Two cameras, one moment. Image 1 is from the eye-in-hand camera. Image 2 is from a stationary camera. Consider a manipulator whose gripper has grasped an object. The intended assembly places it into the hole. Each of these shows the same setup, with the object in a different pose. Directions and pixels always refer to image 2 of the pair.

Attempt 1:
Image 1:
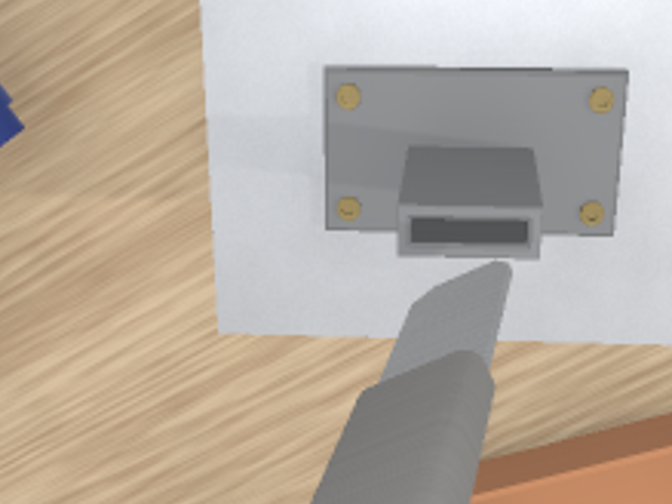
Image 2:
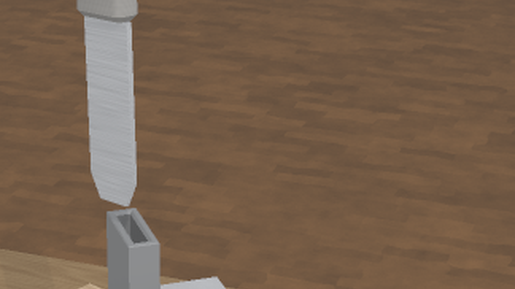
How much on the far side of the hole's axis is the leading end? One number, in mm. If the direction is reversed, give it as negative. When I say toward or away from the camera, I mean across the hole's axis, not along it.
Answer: -1
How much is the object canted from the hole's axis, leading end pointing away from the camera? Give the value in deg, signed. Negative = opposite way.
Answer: -5.4
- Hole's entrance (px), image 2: (132, 226)
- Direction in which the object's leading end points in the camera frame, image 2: [0.01, 0.96, 0.29]
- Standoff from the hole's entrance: 9 mm

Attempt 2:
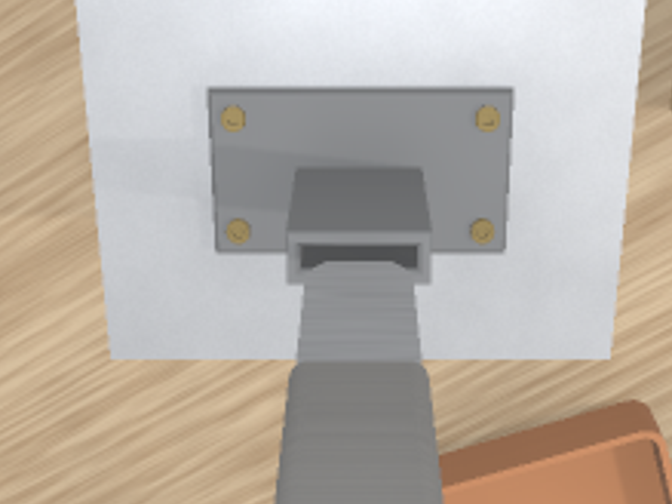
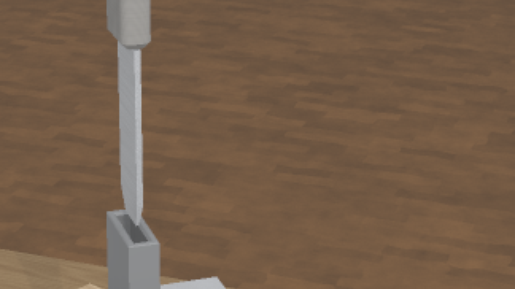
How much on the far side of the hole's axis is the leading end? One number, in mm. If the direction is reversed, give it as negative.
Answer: 0
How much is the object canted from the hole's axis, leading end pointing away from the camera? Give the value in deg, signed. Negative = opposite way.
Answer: 0.0
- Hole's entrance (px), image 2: (132, 226)
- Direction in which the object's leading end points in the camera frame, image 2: [-0.01, 0.93, 0.37]
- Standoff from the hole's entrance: 3 mm

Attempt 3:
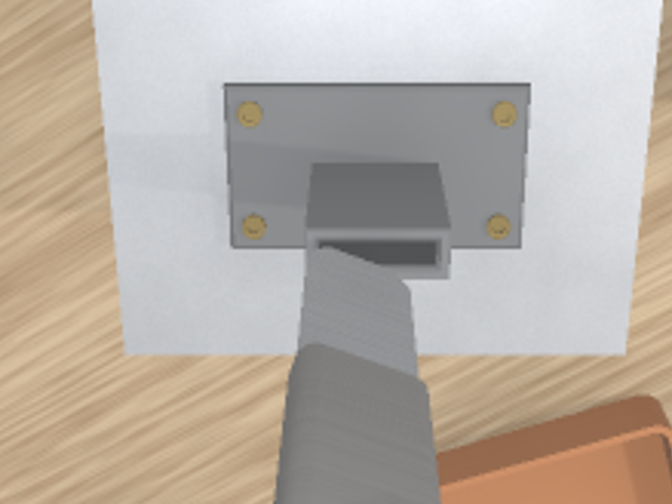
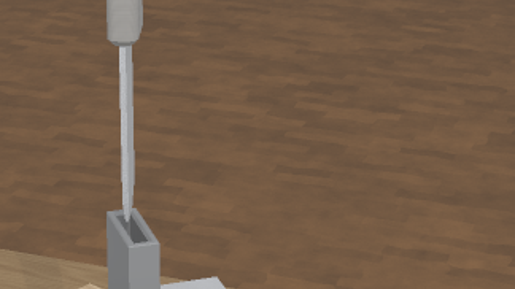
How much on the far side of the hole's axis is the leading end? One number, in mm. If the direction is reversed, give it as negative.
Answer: 4
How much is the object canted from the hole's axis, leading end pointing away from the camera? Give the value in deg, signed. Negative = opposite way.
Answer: 0.0
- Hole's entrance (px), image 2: (132, 226)
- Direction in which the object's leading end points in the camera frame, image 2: [-0.01, 0.93, 0.37]
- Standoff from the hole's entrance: 3 mm

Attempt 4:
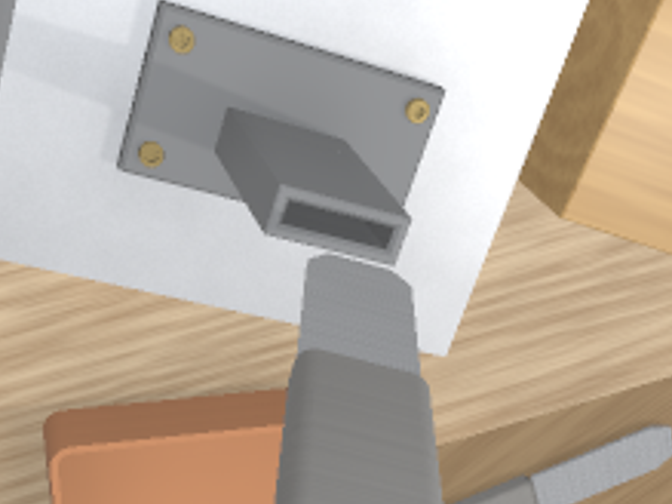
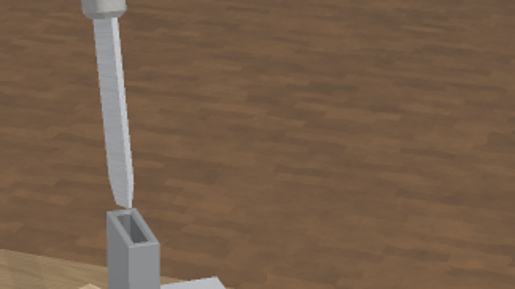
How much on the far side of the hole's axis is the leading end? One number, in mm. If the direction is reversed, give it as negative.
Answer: -3
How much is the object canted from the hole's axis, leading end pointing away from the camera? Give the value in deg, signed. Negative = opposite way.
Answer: -16.3
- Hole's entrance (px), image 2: (132, 226)
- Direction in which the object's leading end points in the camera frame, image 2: [0.09, 0.99, 0.11]
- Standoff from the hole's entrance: 9 mm

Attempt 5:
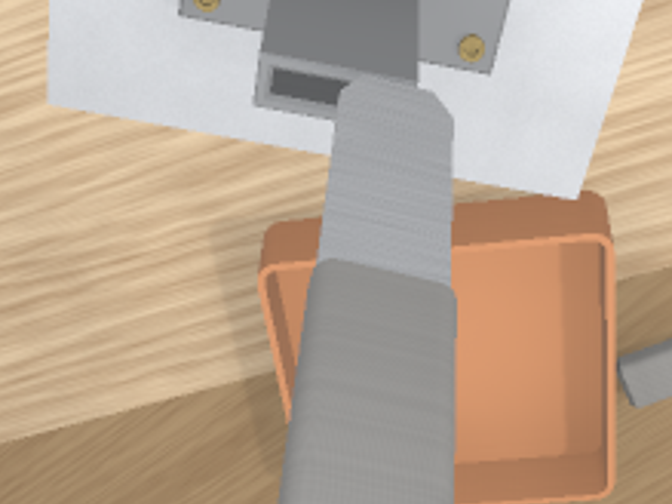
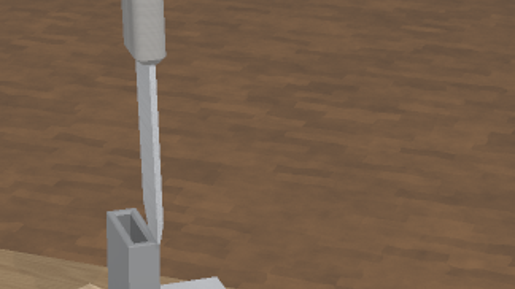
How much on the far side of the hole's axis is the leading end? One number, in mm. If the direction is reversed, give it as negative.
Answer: -9
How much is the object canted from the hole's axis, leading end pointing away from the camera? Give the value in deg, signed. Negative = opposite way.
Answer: -0.4
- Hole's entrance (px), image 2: (132, 226)
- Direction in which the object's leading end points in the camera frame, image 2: [0.02, 0.93, 0.37]
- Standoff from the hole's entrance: 1 mm
